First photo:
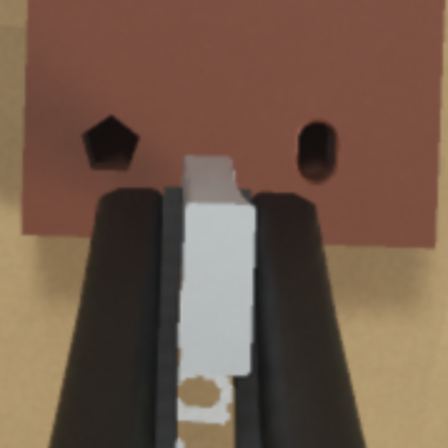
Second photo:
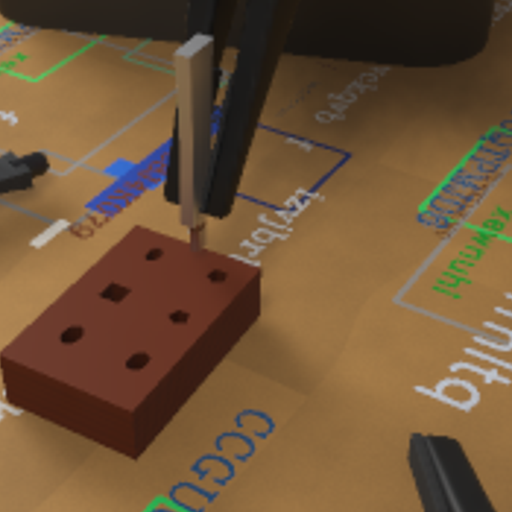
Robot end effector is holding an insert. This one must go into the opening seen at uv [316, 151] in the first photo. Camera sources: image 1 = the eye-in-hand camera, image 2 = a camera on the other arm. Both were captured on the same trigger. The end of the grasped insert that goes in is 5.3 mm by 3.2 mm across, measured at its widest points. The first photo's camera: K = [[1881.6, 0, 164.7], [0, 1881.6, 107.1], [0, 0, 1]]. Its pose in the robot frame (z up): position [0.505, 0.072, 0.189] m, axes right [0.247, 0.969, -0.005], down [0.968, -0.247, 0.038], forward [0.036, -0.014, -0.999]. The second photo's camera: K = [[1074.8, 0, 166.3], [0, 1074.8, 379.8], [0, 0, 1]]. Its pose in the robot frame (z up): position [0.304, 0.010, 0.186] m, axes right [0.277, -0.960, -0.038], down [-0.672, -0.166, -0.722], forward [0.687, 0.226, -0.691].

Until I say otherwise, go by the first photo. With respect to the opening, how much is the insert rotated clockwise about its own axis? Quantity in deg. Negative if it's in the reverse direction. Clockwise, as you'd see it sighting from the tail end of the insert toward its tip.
0.0
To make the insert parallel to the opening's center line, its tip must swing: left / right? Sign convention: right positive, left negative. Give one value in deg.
0.0
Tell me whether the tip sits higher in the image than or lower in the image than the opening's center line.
Lower
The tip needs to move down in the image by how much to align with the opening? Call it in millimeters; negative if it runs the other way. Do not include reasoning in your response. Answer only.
-4.9
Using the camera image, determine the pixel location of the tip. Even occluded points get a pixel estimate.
[203, 207]
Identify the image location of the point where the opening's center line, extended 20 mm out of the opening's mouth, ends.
[335, 167]
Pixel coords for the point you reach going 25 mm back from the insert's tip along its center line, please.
[208, 236]
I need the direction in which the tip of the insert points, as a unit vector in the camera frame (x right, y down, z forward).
[0.01, -0.04, 1.00]
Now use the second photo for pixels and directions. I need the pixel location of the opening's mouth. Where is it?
[154, 254]
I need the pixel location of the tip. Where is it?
[198, 246]
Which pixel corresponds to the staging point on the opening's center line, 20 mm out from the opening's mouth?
[150, 189]
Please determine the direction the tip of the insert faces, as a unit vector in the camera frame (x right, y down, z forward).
[0.04, 0.72, 0.69]
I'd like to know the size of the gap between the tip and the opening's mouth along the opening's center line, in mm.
2.8
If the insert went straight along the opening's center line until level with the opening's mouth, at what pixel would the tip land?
[198, 255]
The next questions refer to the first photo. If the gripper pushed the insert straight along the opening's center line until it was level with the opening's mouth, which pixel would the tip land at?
[203, 204]
